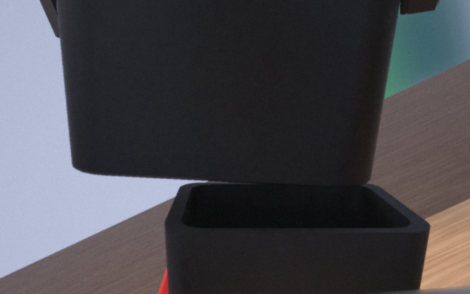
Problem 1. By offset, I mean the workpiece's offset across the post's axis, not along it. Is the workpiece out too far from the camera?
Yes

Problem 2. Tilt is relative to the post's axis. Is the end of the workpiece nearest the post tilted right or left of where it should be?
left

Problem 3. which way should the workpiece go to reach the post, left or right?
right

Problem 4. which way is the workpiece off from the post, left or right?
left
